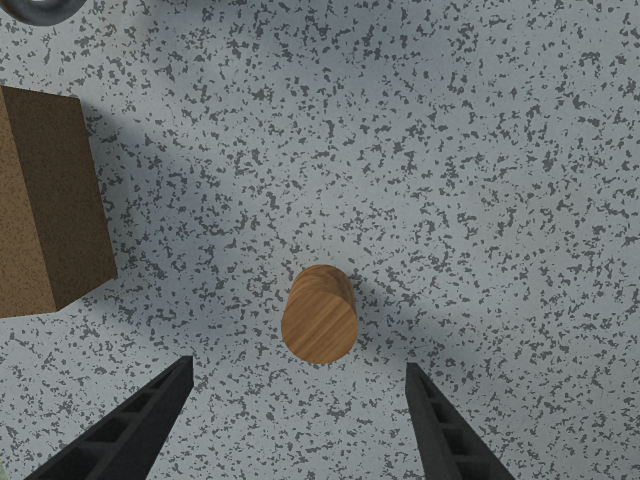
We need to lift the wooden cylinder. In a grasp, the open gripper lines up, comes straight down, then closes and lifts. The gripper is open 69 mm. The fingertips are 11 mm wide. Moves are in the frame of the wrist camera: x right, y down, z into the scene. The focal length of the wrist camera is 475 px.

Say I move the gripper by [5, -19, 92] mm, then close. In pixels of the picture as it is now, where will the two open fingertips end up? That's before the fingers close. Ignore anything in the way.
[250, 285] and [383, 289]

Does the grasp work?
Yes.
